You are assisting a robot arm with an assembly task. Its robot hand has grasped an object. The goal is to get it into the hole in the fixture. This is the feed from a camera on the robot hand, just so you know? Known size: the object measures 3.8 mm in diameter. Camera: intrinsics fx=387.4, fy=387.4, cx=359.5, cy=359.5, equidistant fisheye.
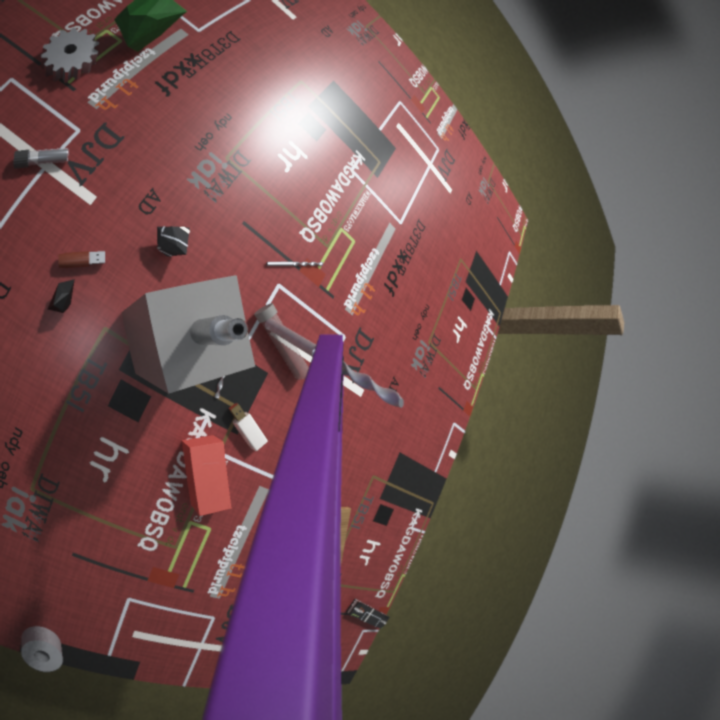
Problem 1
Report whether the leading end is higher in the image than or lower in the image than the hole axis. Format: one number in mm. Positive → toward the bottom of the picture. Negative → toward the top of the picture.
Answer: -1.2
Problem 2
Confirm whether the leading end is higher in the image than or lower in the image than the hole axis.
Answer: higher
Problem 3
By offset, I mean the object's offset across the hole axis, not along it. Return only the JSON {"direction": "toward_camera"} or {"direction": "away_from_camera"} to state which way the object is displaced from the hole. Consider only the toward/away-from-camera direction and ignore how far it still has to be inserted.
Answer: {"direction": "away_from_camera"}
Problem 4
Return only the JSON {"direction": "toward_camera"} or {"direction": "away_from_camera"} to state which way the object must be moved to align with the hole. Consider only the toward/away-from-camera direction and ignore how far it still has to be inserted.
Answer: {"direction": "toward_camera"}
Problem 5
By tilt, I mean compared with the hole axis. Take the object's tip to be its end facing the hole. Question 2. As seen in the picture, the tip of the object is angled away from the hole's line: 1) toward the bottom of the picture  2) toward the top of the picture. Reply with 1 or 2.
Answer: 2
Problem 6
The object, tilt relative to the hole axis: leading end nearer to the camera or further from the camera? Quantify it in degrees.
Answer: nearer, 8°
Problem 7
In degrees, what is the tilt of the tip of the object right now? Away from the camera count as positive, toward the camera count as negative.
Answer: -8°
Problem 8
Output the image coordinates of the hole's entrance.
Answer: (238, 329)
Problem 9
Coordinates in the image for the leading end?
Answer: (268, 323)
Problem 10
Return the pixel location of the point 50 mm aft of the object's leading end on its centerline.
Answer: (375, 387)
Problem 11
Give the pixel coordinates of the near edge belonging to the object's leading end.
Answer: (264, 324)
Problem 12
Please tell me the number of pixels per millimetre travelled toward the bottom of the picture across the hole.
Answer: 2.8
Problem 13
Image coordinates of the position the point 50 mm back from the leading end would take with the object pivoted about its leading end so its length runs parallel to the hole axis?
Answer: (364, 316)
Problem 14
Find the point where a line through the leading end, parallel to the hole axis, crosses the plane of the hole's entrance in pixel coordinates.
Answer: (254, 324)
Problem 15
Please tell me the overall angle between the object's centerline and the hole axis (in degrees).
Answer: 23°
